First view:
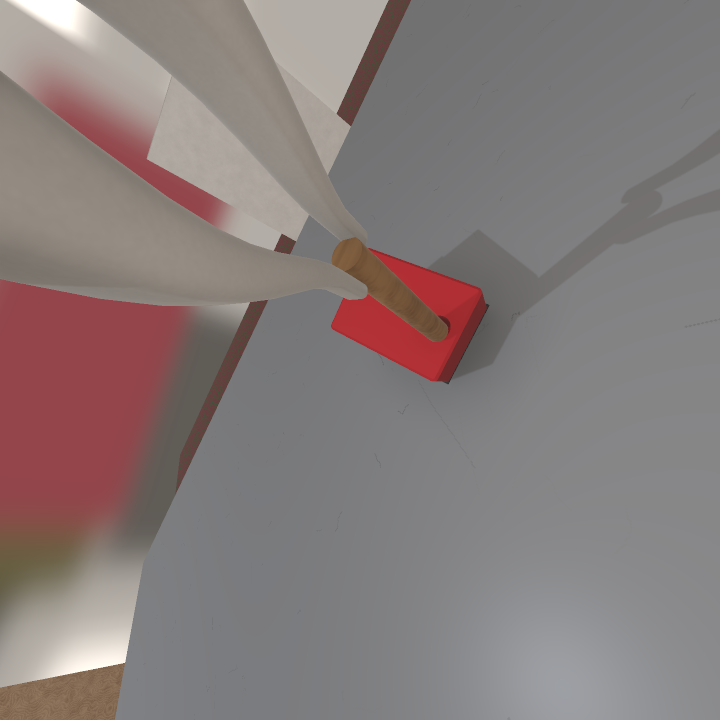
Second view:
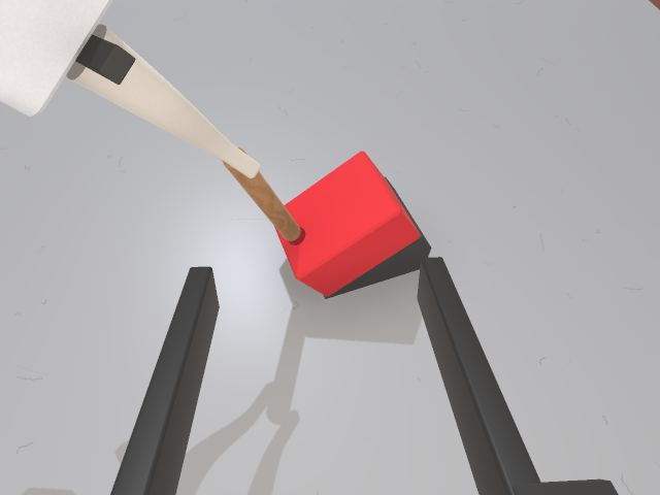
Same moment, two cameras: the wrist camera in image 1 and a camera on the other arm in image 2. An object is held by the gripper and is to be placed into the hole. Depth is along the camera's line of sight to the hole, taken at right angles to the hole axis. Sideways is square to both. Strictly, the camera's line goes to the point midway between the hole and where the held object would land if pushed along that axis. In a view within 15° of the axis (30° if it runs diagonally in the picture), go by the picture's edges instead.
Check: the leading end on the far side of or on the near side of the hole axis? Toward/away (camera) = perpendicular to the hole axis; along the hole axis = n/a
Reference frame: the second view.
far side

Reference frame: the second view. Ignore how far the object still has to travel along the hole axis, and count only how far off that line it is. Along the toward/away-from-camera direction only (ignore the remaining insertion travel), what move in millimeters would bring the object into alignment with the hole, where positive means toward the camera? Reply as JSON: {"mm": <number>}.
{"mm": 2.5}

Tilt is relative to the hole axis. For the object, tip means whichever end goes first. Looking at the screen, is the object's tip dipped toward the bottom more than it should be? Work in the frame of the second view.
Yes

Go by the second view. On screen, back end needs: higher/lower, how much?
Lower, 8.5°
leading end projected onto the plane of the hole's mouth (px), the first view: (438, 332)

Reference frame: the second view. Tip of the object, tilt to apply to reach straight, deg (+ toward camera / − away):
8.7°

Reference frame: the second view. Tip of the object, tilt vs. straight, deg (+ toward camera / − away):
-8.7°
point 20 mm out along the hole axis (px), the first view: (429, 320)
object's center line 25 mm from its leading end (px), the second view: (277, 213)
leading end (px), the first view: (437, 331)
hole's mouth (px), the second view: (296, 236)
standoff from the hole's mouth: 2.5 mm
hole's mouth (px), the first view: (438, 327)
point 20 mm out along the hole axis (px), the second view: (278, 222)
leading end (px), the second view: (291, 232)
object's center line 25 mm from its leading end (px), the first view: (417, 314)
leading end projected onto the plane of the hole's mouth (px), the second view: (294, 234)

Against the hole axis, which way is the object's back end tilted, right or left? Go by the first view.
left
